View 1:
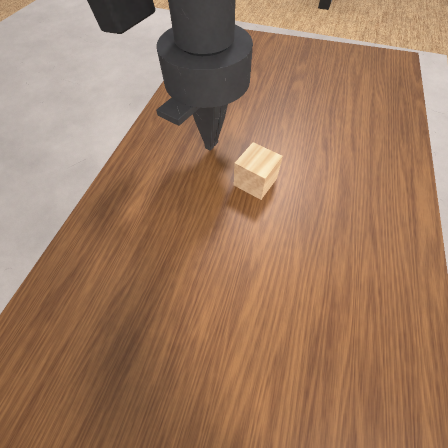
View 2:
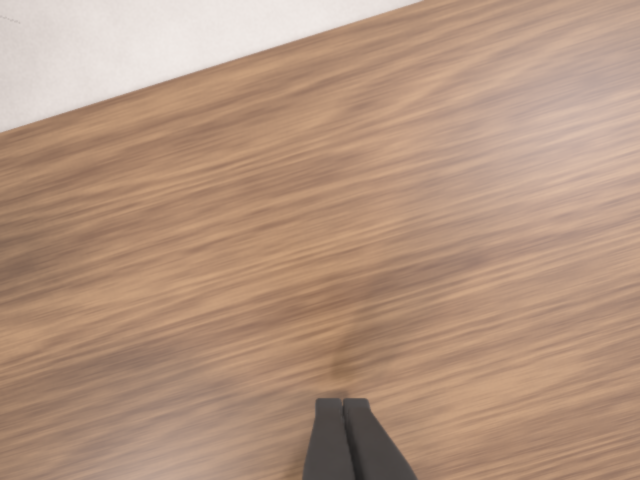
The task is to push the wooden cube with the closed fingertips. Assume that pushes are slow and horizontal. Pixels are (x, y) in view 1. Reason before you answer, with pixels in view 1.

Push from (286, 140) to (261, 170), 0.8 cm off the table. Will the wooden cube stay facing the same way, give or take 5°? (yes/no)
Center of mass: (257, 171)
The line of the push goes through the center of mass.
That leaves almost no lever to turn it.
Answer: yes
